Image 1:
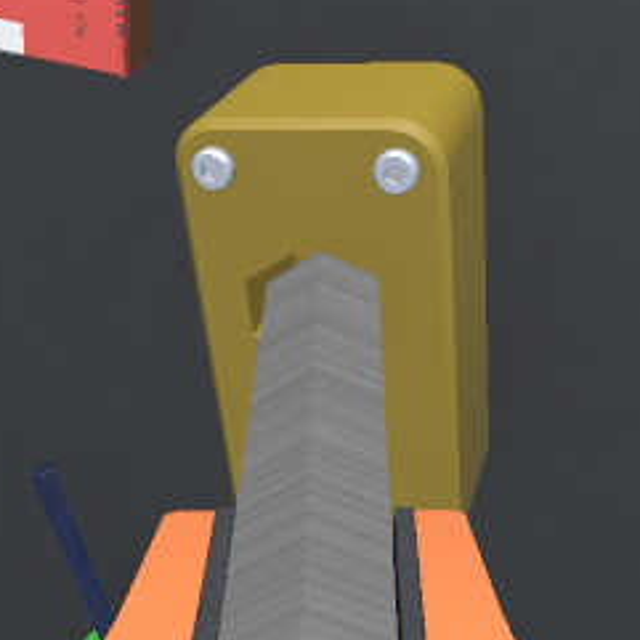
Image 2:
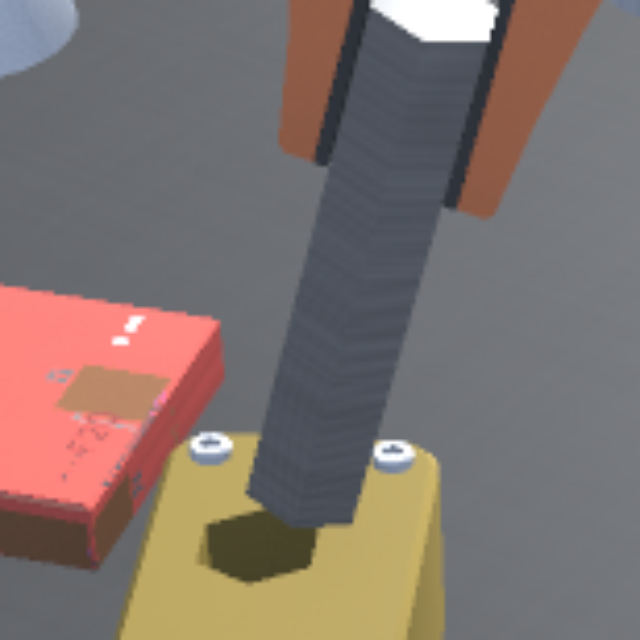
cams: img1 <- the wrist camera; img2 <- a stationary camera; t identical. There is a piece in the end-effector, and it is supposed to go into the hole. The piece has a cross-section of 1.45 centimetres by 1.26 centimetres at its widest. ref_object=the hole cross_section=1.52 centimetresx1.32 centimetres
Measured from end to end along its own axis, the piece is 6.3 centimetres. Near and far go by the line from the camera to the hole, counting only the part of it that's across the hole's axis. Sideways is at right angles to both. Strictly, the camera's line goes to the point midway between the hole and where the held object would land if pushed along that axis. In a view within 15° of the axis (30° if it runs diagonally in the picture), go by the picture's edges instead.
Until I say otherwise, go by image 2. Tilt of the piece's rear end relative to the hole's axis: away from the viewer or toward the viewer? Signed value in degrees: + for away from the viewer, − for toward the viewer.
-3

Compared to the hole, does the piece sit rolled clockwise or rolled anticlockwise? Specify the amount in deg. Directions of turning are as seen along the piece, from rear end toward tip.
Clockwise, 1°

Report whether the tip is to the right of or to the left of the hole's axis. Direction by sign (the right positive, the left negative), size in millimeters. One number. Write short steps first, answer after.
Tip at x=303, y=492, hole at x=257, y=545
Gap along the axis ≈ 5.4 mm
Pushed straight in, it lands at x=306, y=531
Its miss has a component of 49.4 px to the right
Scale that way ≈ 8.71 px/mm
Offset = 49.4 / 8.71 = 5.7 mm
So: 5.7

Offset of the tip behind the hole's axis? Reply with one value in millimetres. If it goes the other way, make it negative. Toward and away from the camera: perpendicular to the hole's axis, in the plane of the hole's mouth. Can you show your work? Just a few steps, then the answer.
Image 2: tip at x=303, y=492, hole at x=257, y=545
Image 1: tip at x=324, y=308, hole at x=299, y=310
Let g be the gap along the axis, d the offset away from image 2's camera, and s the offset to the right in image 2
s ≈ 5.7 mm
In image 2 it looks 5.7 mm out along the axis: 0.82 g + 0.57 d = 5.7
In image 1 it looks -1.8 mm out along the axis: 0.55 g - 0.58 d - 0.6 s = -1.8
Solving: g = 5.4 mm, d = 2.3 mm
So: 2.3

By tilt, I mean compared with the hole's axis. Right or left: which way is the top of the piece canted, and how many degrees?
Right, 15 degrees

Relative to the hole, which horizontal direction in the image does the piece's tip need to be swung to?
Right
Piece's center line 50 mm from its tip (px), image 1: x=313, y=605
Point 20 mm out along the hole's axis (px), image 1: x=242, y=396
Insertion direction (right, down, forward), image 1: [0.28, -0.53, 0.80]
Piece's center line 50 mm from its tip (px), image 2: x=405, y=114
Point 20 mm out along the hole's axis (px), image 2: x=246, y=396
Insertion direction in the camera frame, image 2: [0.01, 0.72, 0.69]
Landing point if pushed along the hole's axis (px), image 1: x=337, y=288
